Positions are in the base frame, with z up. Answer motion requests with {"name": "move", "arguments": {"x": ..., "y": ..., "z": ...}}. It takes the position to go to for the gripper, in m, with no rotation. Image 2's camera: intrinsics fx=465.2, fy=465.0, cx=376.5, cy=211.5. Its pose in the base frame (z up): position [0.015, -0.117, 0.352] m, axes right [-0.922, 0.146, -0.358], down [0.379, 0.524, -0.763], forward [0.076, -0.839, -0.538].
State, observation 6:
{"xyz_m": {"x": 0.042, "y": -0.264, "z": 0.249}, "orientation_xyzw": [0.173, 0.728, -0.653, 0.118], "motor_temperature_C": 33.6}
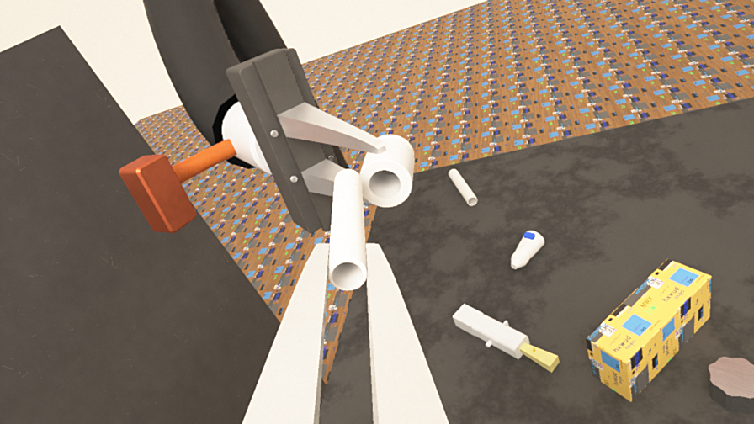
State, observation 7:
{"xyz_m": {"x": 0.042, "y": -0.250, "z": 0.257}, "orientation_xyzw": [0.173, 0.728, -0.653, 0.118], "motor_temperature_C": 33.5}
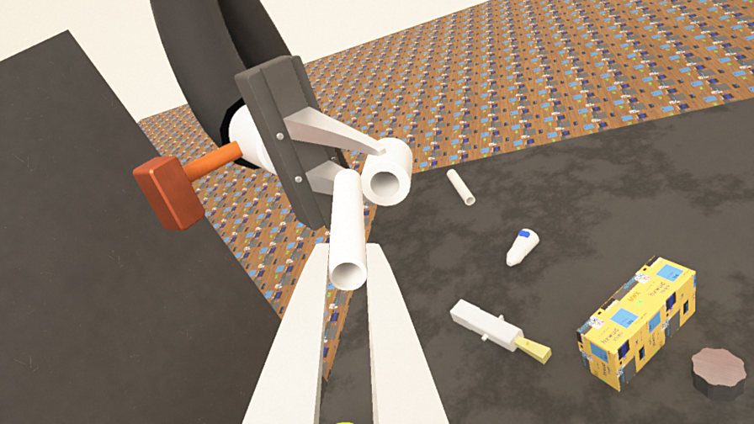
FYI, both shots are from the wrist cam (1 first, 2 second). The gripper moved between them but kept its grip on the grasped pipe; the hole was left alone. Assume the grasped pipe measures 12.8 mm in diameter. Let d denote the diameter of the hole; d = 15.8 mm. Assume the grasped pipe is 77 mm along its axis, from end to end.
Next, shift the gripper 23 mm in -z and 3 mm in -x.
{"name": "move", "arguments": {"x": 0.039, "y": -0.250, "z": 0.234}}
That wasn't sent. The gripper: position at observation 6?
{"x": 0.042, "y": -0.264, "z": 0.249}
